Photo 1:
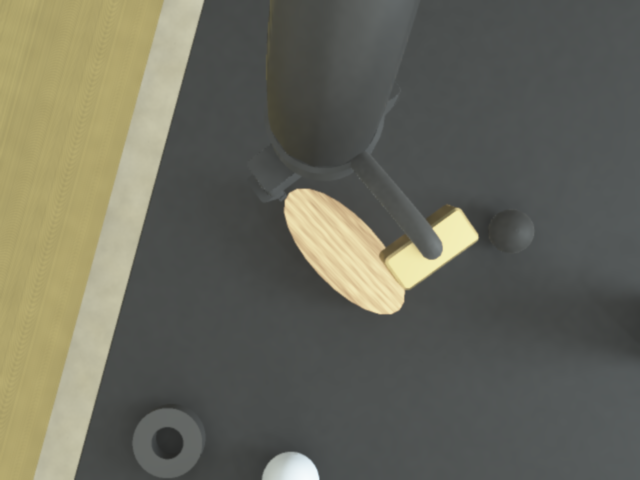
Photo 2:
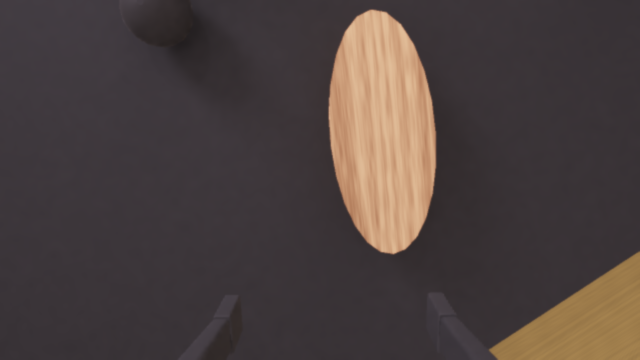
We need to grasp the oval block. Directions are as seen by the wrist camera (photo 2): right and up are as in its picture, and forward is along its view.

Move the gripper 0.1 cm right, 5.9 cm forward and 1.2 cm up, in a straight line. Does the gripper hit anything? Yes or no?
No
